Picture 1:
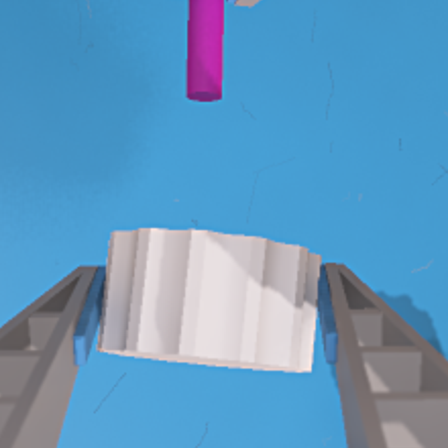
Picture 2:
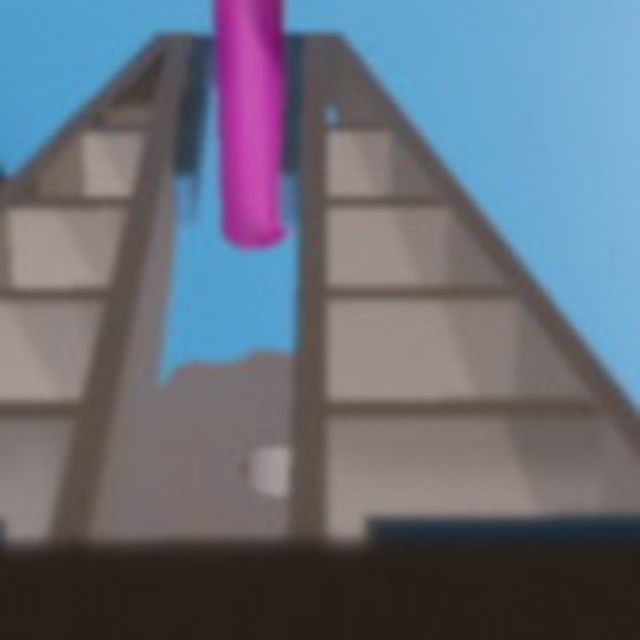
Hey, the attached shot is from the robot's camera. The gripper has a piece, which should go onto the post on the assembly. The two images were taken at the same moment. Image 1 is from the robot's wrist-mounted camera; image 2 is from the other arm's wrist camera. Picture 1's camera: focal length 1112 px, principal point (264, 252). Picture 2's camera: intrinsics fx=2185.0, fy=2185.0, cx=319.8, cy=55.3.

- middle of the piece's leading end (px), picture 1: (215, 247)
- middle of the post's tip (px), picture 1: (203, 96)
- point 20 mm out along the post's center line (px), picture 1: (201, 218)
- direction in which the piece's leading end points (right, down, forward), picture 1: [0.10, -0.99, 0.14]
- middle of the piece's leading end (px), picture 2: (275, 470)
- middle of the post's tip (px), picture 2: (254, 229)
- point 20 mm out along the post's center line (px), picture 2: (259, 407)
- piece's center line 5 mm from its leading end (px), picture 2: (272, 510)
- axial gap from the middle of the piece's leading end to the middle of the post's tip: 25 mm
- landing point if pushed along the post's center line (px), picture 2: (270, 251)
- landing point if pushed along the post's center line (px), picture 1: (218, 93)

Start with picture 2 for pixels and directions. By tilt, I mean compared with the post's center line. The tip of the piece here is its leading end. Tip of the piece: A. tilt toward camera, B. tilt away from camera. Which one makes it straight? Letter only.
B

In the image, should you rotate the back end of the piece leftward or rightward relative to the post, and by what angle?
Rightward, 4°

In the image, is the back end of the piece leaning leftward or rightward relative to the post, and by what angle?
Leftward, 4°

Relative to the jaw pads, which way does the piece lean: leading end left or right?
right

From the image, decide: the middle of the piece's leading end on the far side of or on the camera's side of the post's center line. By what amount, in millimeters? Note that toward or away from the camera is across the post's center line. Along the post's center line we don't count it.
3 mm to the camera's side

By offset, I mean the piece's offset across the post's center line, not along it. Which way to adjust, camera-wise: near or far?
Far.
